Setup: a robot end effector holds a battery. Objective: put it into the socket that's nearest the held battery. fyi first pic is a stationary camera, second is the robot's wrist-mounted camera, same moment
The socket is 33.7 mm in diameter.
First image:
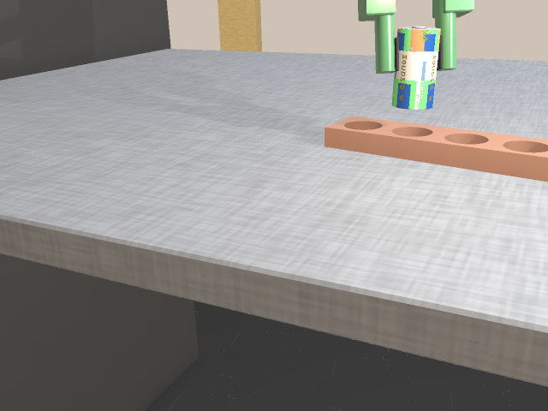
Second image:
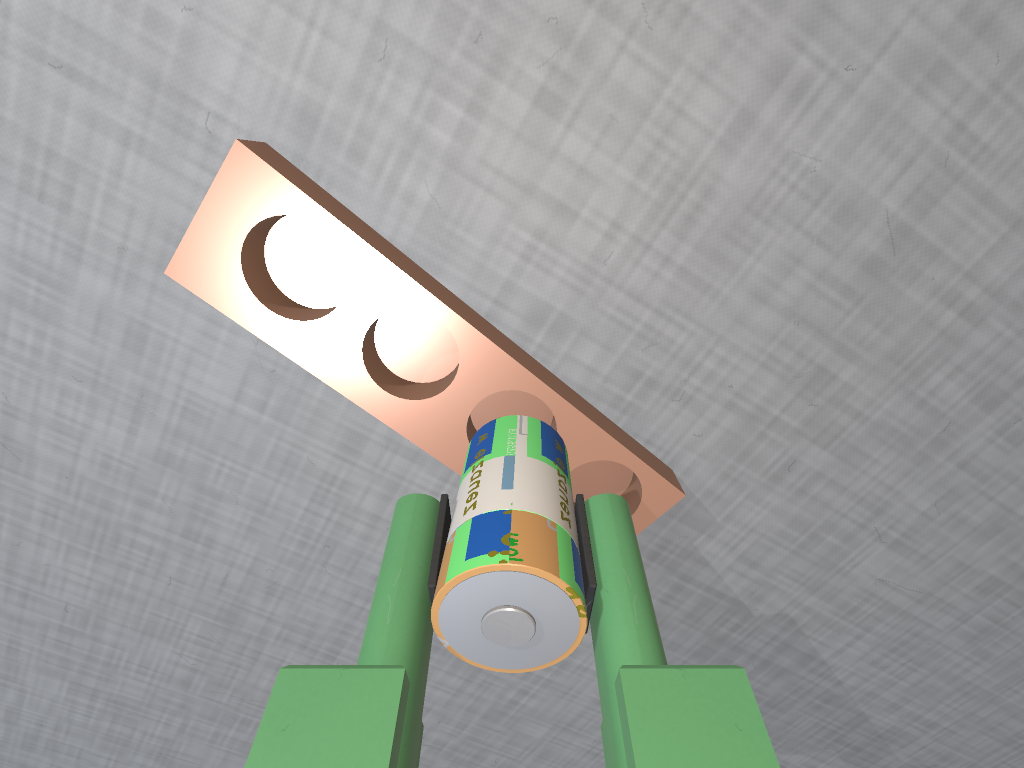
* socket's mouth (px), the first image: (412, 131)
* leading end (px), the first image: (412, 106)
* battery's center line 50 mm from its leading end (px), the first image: (417, 42)
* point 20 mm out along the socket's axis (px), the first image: (413, 107)
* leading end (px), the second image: (517, 458)
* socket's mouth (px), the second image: (511, 431)
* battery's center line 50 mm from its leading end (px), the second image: (510, 581)
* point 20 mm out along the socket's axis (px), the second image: (511, 461)
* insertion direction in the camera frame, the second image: [0.01, -0.41, 0.91]
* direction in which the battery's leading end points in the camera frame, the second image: [0.04, -0.42, 0.91]
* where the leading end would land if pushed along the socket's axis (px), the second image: (517, 425)
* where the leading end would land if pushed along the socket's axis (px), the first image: (410, 132)
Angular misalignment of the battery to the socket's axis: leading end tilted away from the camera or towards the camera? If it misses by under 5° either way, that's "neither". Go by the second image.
neither
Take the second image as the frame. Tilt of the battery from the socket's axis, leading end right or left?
right
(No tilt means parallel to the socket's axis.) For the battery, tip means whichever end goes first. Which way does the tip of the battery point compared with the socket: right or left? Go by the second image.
Right
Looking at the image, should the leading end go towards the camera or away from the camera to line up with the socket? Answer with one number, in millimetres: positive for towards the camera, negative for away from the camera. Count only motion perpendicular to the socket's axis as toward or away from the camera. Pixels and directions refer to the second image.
-2.3
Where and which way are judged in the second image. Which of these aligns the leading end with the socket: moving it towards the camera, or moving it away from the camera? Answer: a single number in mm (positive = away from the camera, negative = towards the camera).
+2.3
